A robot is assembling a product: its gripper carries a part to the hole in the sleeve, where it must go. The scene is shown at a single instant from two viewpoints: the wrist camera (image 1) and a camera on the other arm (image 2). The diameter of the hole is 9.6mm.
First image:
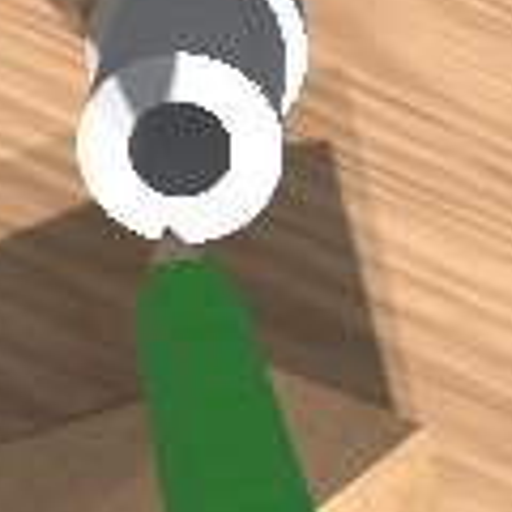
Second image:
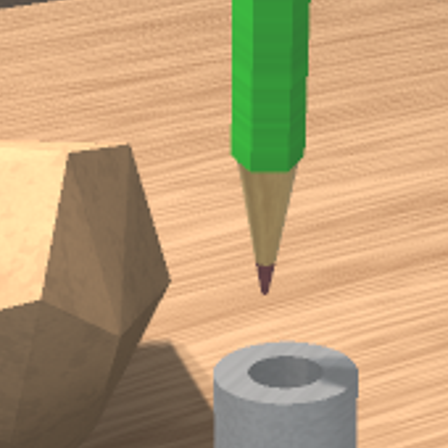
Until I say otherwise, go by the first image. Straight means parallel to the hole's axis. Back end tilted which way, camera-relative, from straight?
Toward the camera.

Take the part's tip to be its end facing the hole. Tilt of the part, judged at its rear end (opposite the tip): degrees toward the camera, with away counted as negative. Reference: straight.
9°

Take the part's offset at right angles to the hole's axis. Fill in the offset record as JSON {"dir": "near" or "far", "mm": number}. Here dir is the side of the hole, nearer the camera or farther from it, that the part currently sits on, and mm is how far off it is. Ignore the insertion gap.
{"dir": "far", "mm": 3.5}

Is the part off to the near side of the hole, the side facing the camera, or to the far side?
far

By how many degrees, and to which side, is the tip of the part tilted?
7° to the left
